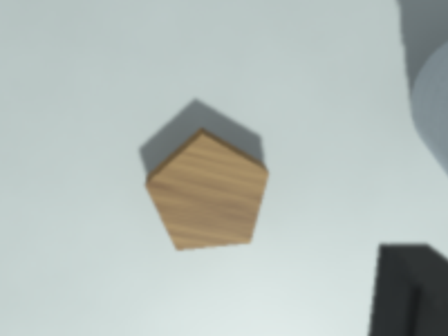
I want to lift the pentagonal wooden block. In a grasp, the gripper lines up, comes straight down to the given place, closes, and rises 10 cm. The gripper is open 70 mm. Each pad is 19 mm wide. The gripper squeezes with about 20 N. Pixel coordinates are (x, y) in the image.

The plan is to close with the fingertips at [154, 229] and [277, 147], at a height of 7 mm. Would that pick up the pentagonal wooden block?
Yes
